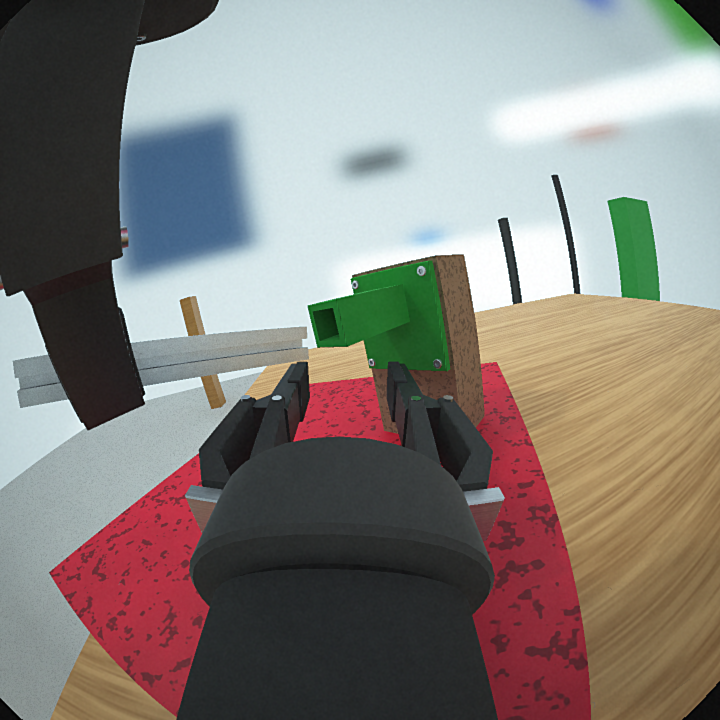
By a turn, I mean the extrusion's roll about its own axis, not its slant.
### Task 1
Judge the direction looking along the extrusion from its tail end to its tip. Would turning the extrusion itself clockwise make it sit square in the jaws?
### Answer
yes
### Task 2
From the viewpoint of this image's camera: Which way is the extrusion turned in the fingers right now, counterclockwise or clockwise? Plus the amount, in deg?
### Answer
30 degrees counterclockwise
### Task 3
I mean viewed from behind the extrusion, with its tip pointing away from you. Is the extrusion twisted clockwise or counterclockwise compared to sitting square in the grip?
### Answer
counterclockwise
